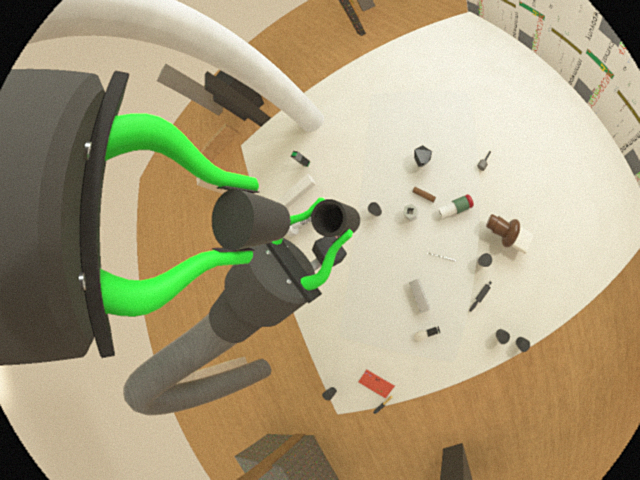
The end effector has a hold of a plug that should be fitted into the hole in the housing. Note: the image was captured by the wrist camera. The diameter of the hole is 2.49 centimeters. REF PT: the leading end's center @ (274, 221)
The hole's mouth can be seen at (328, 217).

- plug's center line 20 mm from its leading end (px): (249, 220)
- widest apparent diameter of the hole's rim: 31 px
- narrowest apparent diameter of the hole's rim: 29 px
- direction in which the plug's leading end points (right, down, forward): [0.36, -0.07, 0.93]
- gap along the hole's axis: 68 mm
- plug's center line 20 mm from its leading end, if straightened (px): (249, 220)
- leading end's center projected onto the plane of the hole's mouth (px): (321, 223)
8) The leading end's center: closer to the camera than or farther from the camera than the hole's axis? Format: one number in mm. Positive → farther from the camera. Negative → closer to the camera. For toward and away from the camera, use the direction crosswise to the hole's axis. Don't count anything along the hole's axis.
5
